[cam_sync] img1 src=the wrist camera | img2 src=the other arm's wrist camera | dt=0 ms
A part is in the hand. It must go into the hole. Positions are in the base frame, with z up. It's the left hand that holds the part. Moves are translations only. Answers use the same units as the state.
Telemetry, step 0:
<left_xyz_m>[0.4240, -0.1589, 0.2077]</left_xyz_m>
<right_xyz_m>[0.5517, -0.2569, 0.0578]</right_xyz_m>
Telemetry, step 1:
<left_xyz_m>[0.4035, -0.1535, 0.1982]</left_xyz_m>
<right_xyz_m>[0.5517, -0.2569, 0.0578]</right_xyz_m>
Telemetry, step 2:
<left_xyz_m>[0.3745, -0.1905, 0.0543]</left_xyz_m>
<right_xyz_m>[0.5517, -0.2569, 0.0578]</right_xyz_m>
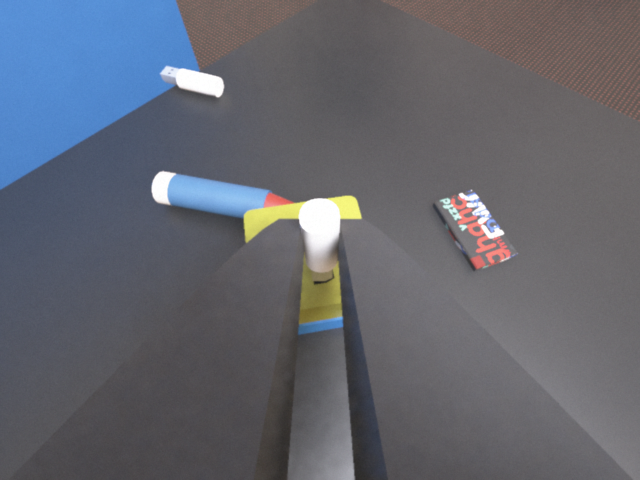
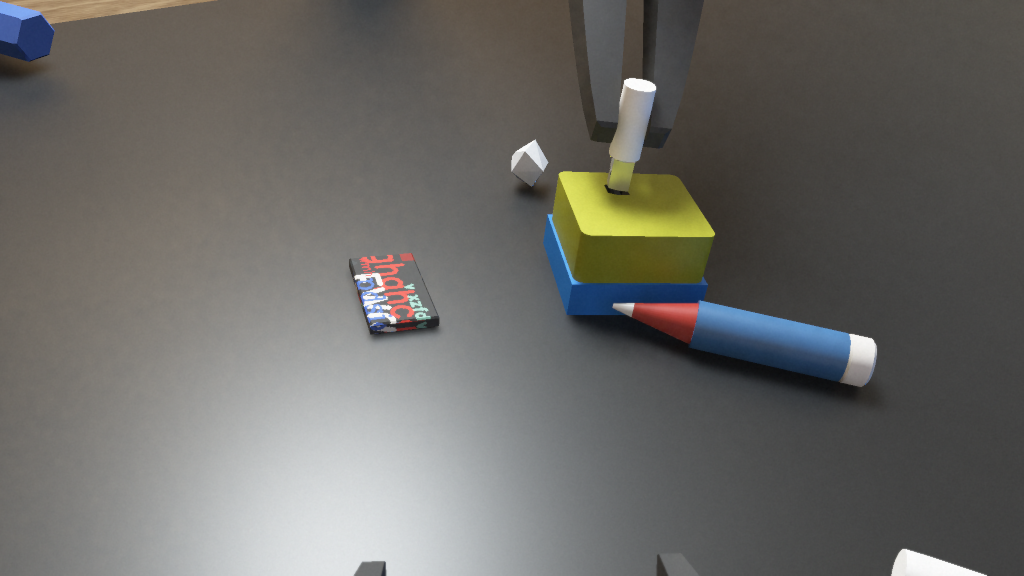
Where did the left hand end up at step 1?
[0.4035, -0.1535, 0.1982]
